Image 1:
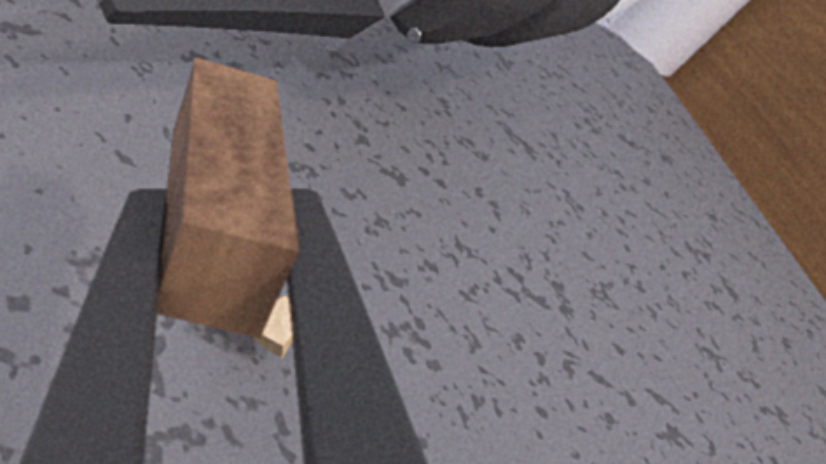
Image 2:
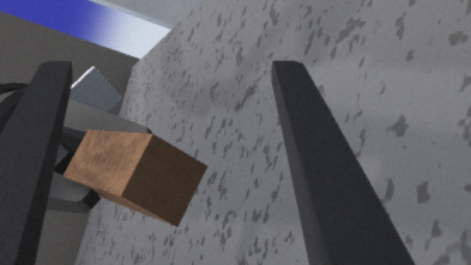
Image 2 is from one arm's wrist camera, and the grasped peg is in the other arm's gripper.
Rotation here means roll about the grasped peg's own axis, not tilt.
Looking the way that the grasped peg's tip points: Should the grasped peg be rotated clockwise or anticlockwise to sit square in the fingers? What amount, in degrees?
Anticlockwise, 17°
